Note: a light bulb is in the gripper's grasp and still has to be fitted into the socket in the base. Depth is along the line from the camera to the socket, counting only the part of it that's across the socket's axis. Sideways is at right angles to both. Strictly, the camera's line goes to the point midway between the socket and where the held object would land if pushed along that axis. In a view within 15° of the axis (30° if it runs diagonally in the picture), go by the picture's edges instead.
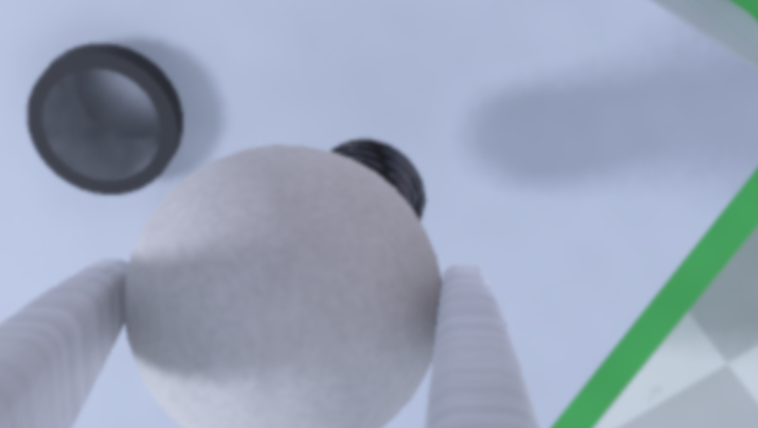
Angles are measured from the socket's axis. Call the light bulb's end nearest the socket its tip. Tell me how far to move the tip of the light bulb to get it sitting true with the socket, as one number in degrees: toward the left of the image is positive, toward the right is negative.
9°

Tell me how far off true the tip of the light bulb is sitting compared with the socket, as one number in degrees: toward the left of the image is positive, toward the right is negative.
-9°

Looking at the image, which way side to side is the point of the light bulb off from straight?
Right

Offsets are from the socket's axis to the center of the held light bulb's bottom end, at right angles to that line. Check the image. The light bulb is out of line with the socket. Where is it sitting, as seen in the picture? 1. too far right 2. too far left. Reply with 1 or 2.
1
